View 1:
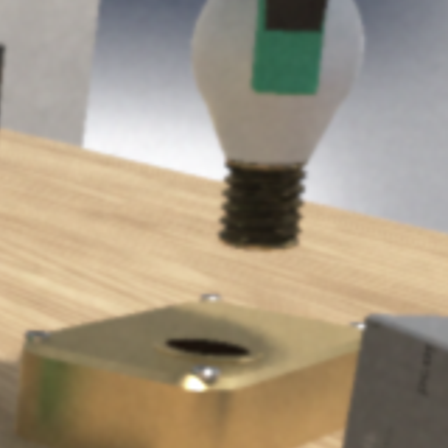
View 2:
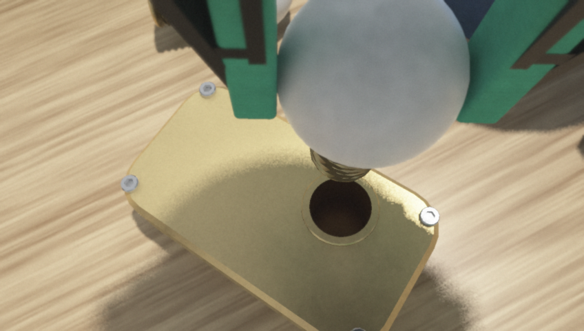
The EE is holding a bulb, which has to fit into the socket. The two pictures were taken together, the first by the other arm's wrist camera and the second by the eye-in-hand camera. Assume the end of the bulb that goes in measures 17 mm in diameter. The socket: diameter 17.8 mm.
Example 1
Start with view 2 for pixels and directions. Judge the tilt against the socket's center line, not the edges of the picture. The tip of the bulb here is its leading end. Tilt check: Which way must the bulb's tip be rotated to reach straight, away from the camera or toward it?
The tip must be rotated 3° toward the camera.

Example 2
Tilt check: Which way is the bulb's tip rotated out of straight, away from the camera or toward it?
The tip is rotated 3° away from the camera.

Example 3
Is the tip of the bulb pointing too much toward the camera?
No

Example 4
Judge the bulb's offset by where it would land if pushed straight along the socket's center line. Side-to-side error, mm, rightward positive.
-1.0 mm

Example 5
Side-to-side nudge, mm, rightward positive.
1.0 mm

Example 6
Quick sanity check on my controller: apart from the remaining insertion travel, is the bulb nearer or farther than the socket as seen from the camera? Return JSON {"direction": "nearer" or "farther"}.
{"direction": "farther"}

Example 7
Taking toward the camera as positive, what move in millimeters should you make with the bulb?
7.1 mm

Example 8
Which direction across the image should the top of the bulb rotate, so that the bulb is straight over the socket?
Left
